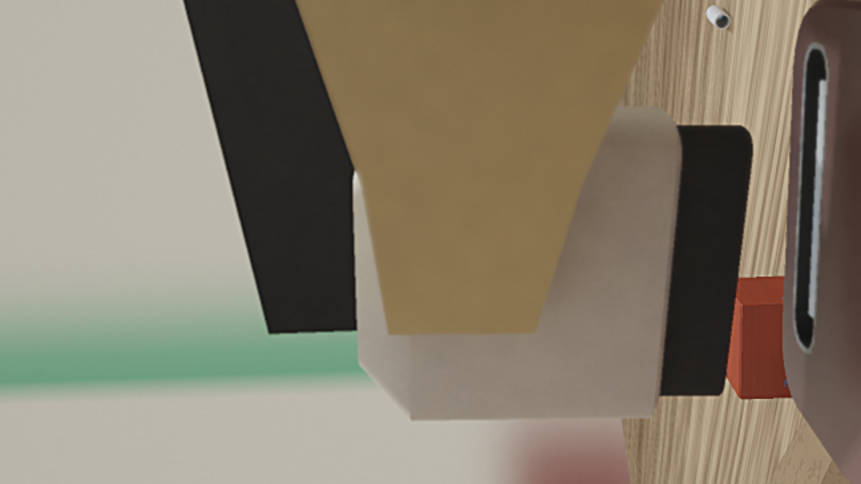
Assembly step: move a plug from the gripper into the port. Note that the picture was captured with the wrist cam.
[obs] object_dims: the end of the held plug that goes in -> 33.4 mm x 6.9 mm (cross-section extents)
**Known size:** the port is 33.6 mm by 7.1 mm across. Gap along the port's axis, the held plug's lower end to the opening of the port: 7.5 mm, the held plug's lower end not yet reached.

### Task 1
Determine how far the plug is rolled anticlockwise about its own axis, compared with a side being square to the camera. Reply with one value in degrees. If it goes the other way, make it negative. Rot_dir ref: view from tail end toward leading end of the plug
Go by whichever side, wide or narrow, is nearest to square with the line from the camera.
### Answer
-22
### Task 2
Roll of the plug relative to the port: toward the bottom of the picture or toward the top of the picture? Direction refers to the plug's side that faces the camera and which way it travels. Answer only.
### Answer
down
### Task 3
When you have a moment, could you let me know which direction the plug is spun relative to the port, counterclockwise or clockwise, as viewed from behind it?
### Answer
Clockwise
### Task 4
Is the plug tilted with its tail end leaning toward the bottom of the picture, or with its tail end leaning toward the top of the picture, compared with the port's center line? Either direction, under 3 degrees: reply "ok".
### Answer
ok
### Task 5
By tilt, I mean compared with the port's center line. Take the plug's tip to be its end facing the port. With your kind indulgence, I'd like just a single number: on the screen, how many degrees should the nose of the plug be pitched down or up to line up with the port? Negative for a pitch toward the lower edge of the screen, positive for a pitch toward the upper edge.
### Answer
+2°
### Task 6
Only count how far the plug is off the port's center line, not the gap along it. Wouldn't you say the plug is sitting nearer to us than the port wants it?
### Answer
No
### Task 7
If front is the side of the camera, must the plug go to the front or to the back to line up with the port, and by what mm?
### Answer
To the front, 7 mm.
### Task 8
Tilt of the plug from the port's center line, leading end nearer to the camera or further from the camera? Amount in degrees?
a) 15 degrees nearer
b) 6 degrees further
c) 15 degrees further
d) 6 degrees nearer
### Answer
b
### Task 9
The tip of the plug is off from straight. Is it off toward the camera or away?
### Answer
away
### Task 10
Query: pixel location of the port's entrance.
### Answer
(809, 203)
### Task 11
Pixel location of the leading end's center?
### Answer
(730, 265)
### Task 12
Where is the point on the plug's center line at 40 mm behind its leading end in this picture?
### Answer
(392, 267)
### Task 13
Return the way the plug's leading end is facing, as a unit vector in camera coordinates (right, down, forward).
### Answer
[1.00, 0.00, 0.04]
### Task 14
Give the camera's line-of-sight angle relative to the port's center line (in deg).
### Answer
73 degrees
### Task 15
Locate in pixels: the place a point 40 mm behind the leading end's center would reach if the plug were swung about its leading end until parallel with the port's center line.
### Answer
(394, 278)
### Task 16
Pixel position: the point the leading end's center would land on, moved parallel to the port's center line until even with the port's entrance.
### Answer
(794, 263)
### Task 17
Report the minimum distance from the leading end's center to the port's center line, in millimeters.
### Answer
10 mm
